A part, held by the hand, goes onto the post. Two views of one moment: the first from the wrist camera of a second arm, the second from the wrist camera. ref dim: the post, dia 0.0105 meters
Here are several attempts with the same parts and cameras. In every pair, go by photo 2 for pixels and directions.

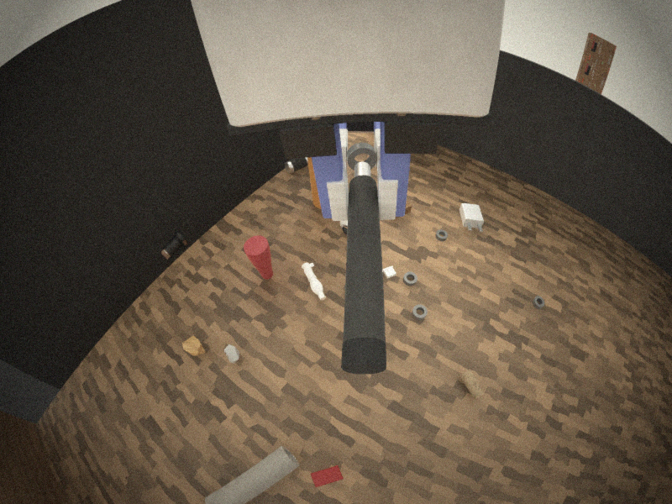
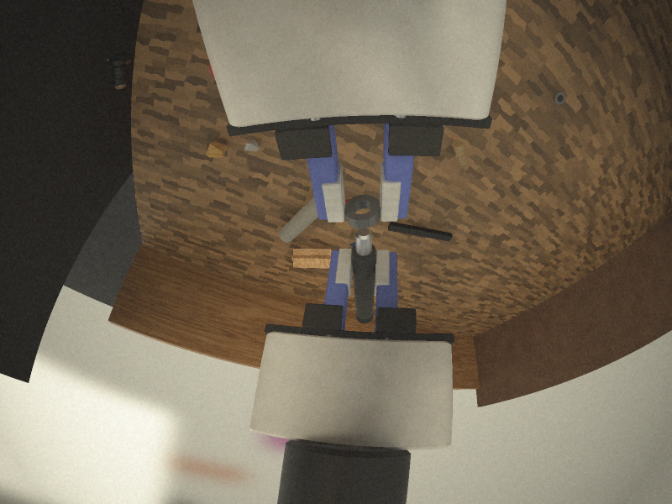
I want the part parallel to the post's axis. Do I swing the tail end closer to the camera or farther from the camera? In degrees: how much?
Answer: Farther, 0.6°

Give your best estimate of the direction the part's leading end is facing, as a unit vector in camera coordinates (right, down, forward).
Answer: [0.21, 0.59, 0.78]

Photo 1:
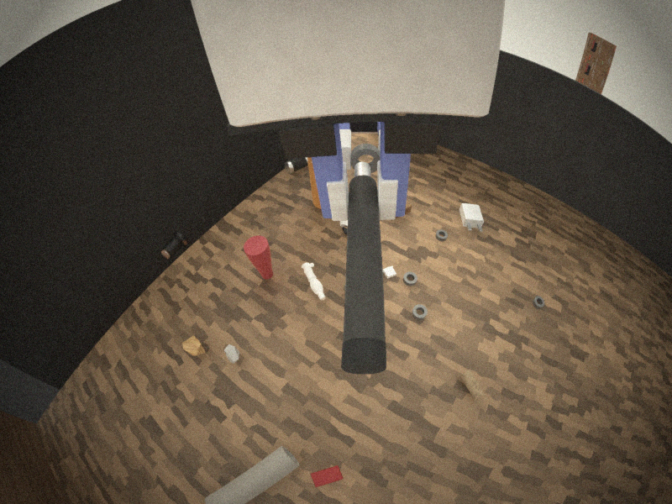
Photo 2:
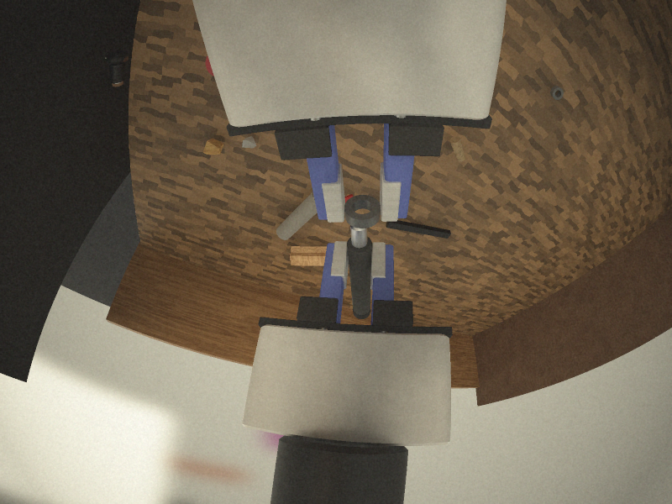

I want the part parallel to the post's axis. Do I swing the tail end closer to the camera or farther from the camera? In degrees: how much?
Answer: 0.0°

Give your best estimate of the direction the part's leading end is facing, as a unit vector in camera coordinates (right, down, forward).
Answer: [0.09, 0.60, 0.79]

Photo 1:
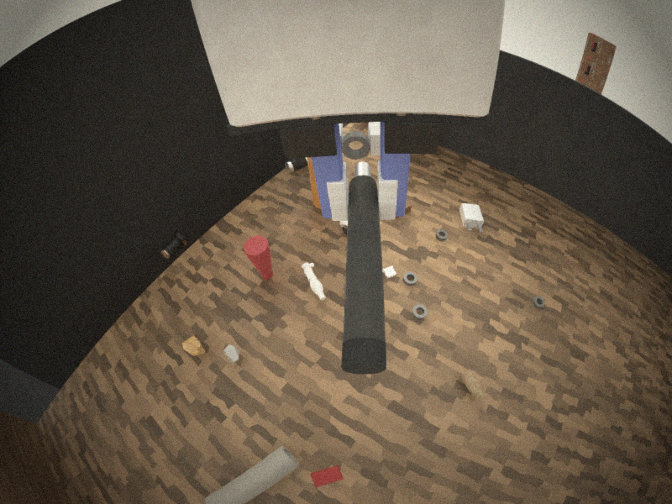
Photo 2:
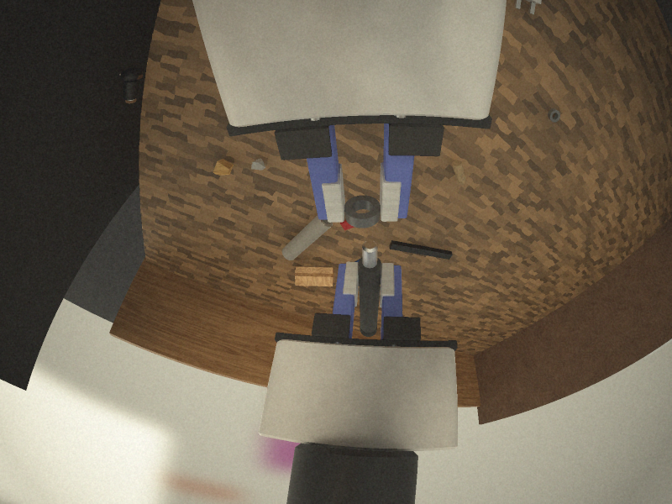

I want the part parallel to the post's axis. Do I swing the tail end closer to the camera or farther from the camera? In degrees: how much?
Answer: Farther, 1.7°

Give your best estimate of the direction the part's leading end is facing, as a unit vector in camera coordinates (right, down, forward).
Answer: [0.11, 0.64, 0.76]
